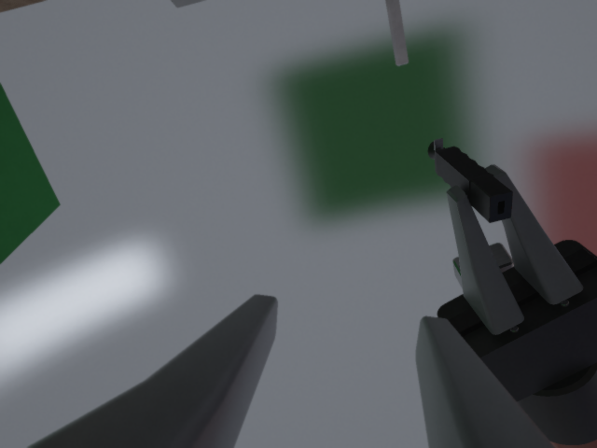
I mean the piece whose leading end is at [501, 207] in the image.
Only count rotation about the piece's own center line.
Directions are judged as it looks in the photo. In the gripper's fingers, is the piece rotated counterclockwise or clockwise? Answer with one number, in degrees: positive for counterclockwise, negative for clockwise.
-20
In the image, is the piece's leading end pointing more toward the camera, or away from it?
Toward
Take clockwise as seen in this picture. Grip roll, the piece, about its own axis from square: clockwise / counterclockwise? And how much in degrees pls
20 degrees clockwise
